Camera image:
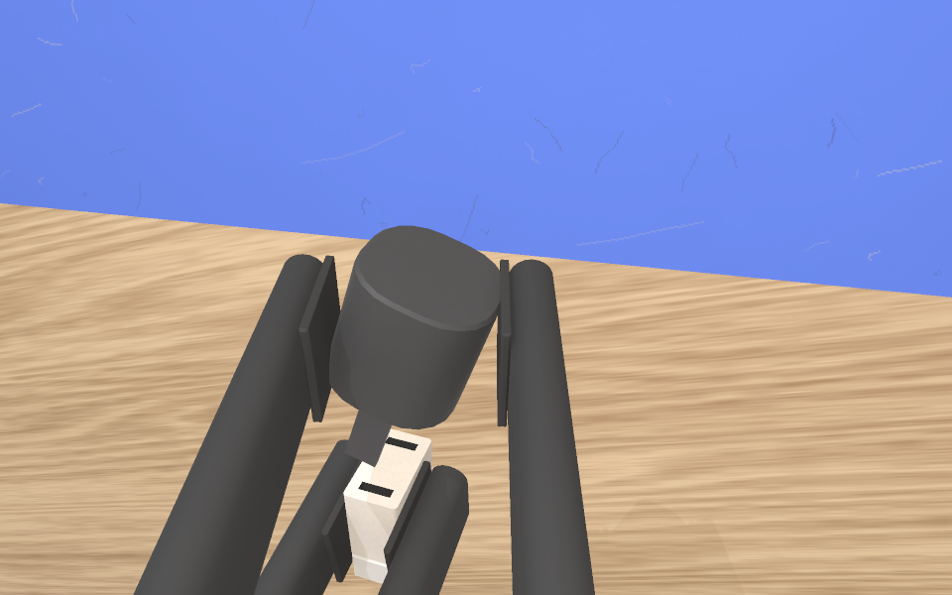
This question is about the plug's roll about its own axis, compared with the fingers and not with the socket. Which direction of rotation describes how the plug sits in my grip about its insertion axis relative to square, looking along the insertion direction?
Clockwise
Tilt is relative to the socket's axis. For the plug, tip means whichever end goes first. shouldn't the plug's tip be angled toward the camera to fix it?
yes
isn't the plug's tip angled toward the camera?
no
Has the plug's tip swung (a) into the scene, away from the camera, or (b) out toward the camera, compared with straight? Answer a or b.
a
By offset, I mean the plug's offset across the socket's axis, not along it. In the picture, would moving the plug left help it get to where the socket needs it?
No
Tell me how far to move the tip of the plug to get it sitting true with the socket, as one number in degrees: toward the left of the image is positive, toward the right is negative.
-17°
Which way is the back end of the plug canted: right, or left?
It's canted right.
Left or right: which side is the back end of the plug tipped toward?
Right
